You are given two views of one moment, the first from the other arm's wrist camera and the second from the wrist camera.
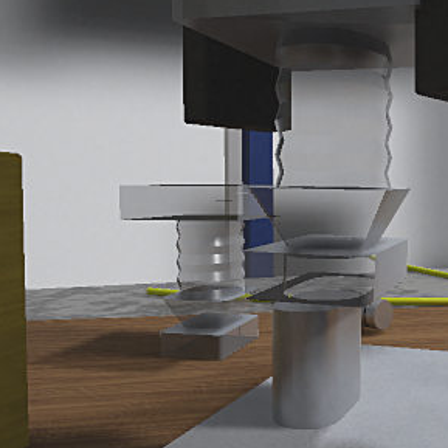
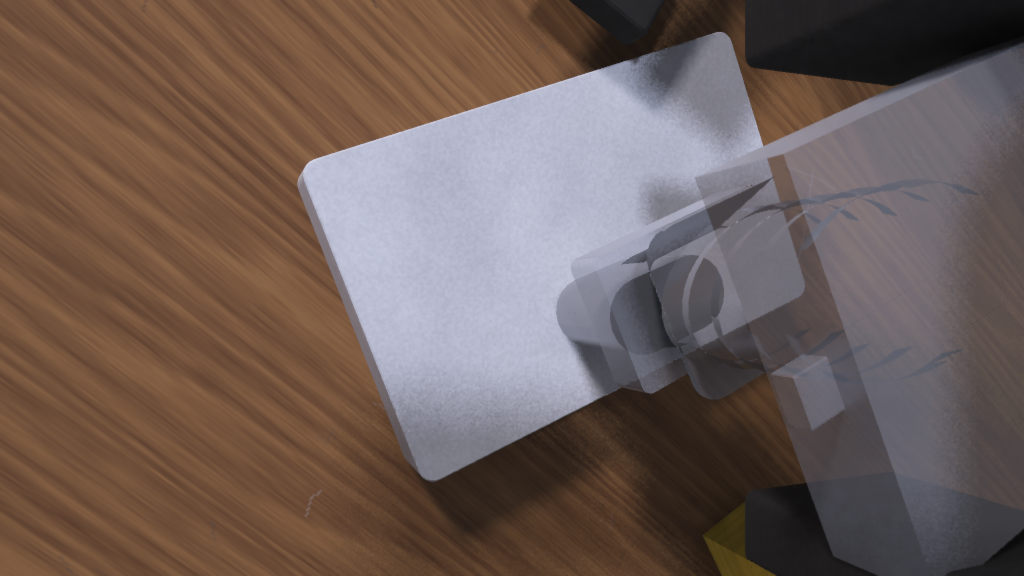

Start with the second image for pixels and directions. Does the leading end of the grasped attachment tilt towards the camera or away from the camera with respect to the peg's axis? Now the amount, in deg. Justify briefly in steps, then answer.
If it were straight, the grasped attachment would be seen about 34° from end-on
It's seen about 35° from end-on
Its tail end leans 35 - 34 = 1° away from the camera, so its leading end points towards the camera
=> Towards, 1 degree
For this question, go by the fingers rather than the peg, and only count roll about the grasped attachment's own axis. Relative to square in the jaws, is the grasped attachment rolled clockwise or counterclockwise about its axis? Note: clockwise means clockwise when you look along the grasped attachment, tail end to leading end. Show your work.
Across its leading end, its midline runs from (648, 224) to (695, 347)
Square in the fingers, that would run from (671, 219) to (673, 353)
So it's rolled about 23° counterclockwise
=> Counterclockwise
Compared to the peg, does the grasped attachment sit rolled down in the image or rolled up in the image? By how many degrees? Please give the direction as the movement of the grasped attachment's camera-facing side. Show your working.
Across its leading end, its midline runs from (648, 224) to (695, 347)
Matched to the peg, that would run from (650, 223) to (693, 348)
So it's rolled about 2° down in the image
=> Down, 2 degrees
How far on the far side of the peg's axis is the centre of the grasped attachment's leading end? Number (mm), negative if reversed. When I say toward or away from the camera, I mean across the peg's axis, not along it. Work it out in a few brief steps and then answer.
The second image: leading end at (672, 286), peg at (668, 304)
The first image: leading end at (334, 286), peg at (318, 299)
Let g be the gap along the axis, d the offset away from the second image's camera, and s the offset downward in the second image
s ≈ -3.1 mm
In the second image it looks 0.4 mm out along the axis: 0.56 g + 0.83 d + 0.02 s = 0.4
In the first image it looks 2.5 mm out along the axis: 0.98 g - 0.13 d + 0.13 s = 2.5
Solving: g = 2.8 mm, d = -1.3 mm
=> -1.3
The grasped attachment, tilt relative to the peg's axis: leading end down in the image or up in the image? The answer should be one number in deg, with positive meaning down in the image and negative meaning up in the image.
+1
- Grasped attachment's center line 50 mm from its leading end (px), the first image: (337, 29)
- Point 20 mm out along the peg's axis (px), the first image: (317, 199)
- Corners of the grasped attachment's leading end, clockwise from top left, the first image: (240, 299), (310, 271), (408, 277), (367, 308)
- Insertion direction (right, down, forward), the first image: [0.00, 1.00, 0.04]
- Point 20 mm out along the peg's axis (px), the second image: (746, 308)
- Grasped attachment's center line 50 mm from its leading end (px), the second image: (949, 278)
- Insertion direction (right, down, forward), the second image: [-0.36, 0.00, 0.93]
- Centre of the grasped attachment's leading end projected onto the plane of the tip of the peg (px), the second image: (663, 286)
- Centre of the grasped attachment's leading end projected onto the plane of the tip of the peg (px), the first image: (334, 300)
